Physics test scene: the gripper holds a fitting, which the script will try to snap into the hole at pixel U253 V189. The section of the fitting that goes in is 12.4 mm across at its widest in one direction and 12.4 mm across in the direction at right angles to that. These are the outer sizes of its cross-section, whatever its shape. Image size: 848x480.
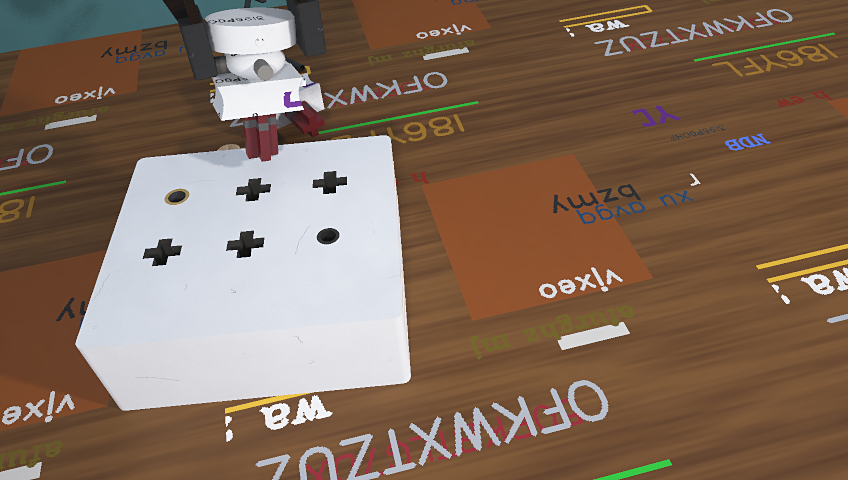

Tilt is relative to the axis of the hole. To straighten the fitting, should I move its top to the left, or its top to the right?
Top to the left

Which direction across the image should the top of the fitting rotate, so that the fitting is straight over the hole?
Left

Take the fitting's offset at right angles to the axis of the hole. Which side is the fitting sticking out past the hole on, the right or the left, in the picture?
right

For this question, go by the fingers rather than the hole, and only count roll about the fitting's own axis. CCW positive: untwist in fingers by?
-4°

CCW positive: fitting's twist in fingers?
+4°

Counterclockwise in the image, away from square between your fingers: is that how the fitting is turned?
Yes

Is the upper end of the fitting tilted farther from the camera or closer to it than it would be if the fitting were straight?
farther

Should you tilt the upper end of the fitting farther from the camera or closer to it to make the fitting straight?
closer

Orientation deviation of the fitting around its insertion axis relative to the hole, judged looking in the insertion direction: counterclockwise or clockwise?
counterclockwise

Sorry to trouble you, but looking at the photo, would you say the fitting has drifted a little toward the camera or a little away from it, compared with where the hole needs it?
away
